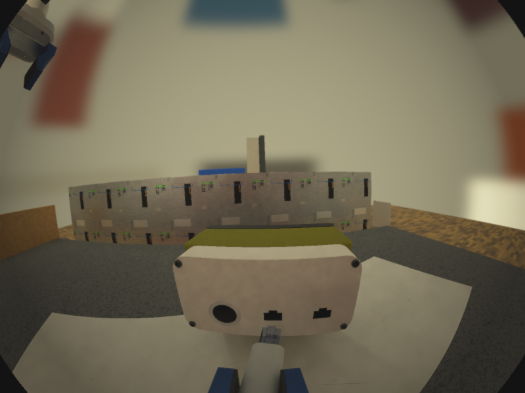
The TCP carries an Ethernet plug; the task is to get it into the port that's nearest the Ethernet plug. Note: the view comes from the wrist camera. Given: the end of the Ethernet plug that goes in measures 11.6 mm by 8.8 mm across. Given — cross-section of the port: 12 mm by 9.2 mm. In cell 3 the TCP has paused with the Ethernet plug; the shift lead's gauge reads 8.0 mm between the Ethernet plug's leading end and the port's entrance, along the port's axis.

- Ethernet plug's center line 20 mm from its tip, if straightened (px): (270, 353)

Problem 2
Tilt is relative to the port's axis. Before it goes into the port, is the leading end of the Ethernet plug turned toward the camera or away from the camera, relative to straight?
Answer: toward

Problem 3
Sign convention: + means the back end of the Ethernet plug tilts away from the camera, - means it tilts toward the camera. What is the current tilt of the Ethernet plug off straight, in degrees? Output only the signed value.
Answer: +6
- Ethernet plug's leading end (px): (272, 330)
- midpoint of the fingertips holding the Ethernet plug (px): (259, 381)
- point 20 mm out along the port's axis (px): (271, 338)
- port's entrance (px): (273, 316)
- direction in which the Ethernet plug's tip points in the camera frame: [0.17, -0.19, 0.97]

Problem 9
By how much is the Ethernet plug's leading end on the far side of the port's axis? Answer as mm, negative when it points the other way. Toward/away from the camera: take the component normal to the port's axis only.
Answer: 6

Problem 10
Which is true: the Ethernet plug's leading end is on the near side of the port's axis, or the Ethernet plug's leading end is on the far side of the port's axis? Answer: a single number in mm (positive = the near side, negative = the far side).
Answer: -6
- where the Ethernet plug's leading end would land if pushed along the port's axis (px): (272, 322)
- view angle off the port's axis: 41°

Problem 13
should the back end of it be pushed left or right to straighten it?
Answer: right

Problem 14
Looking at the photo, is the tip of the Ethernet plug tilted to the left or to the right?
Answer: To the right.
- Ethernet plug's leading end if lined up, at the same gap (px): (272, 324)
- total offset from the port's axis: 6 mm
